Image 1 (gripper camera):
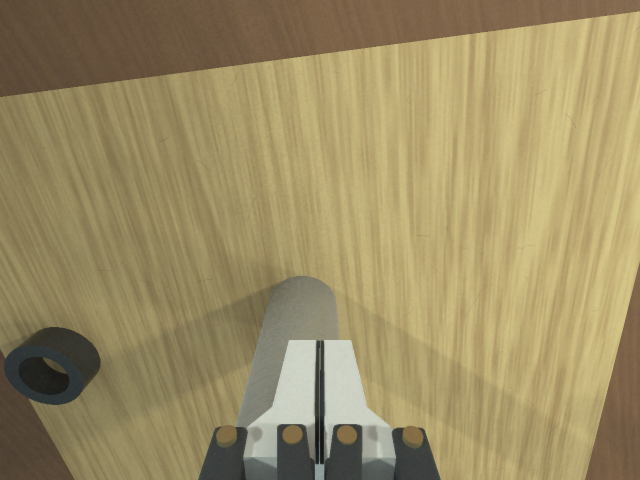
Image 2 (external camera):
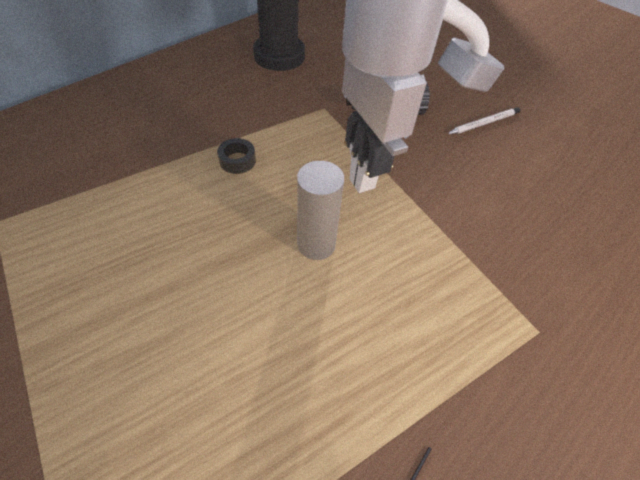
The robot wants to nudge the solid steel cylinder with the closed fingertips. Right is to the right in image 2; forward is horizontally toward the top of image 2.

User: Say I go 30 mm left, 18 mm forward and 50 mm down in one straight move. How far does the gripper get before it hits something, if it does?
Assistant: About 24 mm
